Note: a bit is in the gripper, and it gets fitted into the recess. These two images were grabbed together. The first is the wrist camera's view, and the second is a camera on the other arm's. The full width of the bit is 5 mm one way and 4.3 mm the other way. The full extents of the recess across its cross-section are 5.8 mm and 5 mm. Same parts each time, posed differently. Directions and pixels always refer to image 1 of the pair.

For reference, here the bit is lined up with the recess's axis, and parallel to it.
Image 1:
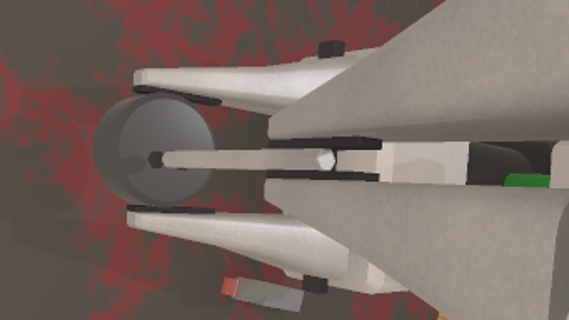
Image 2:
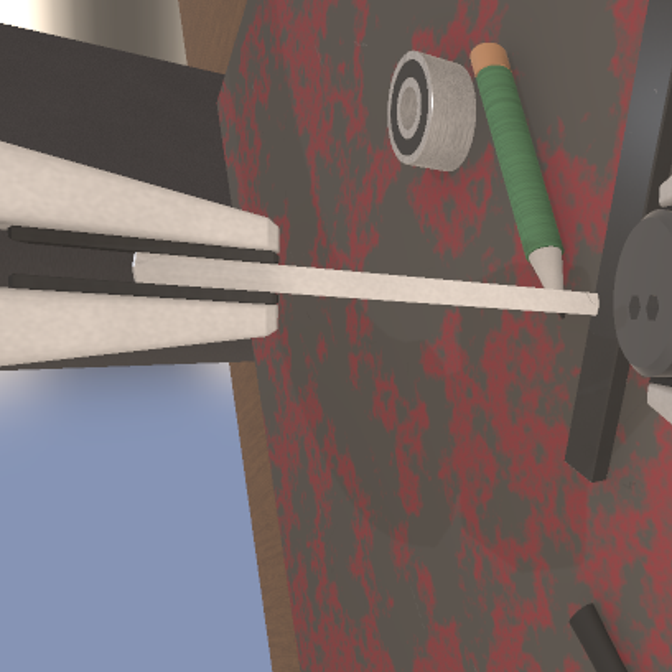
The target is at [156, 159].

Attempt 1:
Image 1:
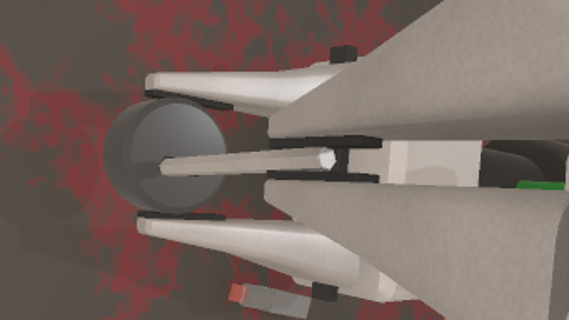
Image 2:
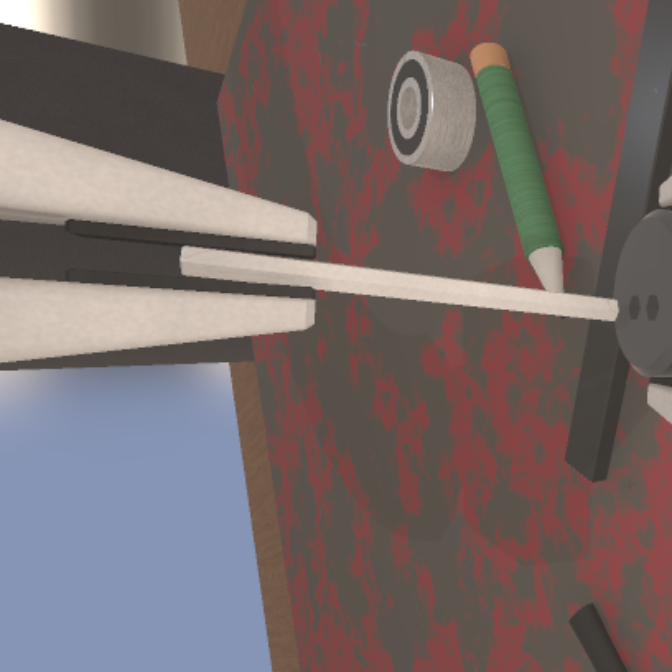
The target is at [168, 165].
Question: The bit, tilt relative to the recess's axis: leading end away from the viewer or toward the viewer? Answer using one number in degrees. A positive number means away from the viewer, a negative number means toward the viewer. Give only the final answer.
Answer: -1
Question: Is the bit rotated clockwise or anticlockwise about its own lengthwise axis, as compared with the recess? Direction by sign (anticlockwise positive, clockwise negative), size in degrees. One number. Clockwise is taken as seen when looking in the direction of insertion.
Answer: -8
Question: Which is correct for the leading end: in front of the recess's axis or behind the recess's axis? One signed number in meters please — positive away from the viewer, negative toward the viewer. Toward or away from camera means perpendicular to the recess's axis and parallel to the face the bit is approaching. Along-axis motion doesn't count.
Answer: -0.002
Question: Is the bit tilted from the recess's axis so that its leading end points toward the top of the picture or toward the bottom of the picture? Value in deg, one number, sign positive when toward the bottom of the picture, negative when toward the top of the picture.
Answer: 2

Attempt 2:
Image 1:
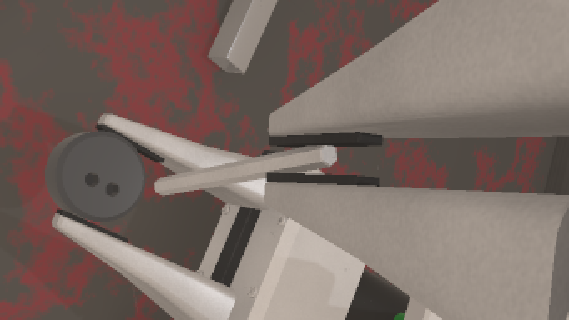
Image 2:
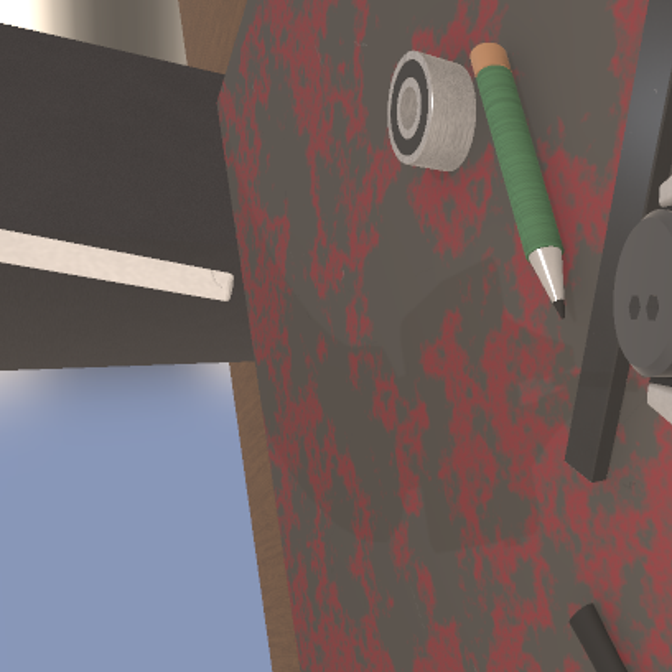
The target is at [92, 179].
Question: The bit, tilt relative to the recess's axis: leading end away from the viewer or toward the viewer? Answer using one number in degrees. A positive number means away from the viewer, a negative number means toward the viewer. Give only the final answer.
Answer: -3
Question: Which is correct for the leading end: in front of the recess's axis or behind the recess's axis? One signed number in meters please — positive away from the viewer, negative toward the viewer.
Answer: -0.003
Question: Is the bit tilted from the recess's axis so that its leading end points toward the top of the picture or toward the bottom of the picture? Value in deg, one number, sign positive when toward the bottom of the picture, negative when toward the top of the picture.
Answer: 7
